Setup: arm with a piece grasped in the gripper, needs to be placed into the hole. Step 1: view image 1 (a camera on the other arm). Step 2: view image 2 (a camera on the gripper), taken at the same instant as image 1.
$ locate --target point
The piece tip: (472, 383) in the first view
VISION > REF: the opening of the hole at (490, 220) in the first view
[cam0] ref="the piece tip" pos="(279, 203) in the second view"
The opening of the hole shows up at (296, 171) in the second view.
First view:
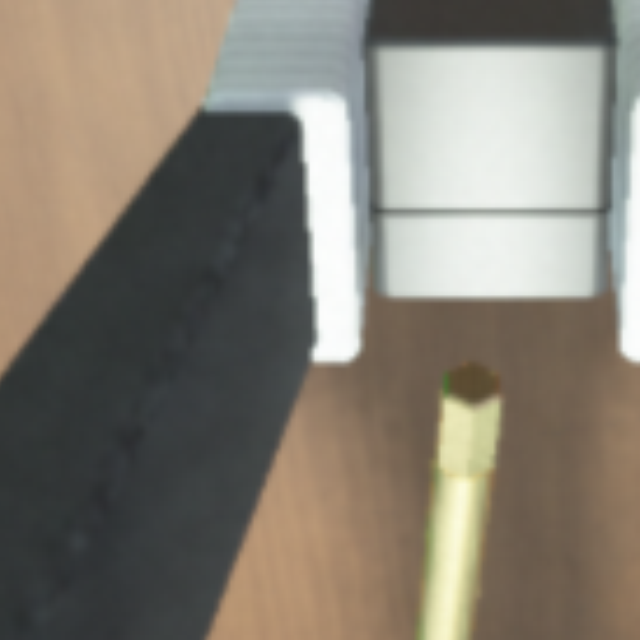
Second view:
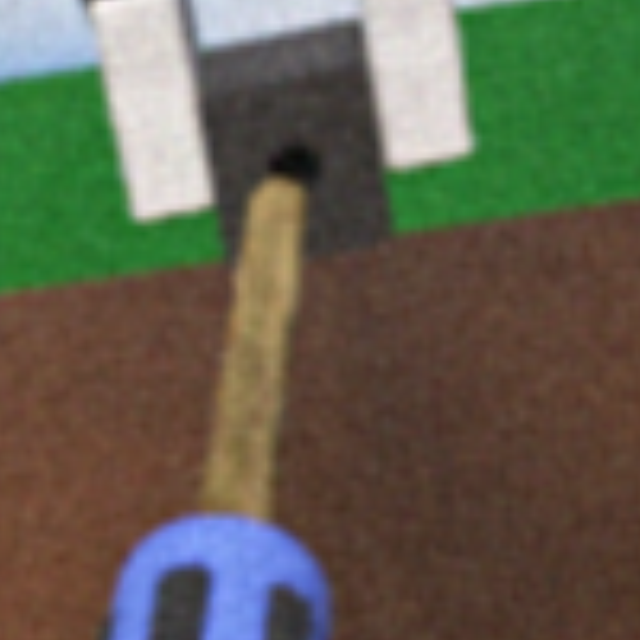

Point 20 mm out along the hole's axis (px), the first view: (490, 393)
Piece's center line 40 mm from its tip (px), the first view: (444, 633)
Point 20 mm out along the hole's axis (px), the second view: (297, 226)
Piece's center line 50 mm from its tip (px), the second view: (244, 455)
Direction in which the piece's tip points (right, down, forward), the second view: [0.13, -0.64, 0.76]
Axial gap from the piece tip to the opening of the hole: 17.1 mm
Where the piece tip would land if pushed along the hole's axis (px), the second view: (279, 157)
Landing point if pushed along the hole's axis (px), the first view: (471, 234)
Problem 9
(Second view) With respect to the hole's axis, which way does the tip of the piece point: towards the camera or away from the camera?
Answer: Towards
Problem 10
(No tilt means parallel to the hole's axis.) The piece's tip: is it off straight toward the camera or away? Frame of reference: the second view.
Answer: Toward, by 8°.
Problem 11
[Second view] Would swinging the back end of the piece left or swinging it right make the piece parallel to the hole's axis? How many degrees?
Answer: Right, 4°
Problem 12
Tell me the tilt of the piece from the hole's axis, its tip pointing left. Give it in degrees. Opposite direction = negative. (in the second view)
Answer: -4
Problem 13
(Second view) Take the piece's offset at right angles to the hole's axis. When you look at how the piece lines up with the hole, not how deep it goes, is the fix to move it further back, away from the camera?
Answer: Yes
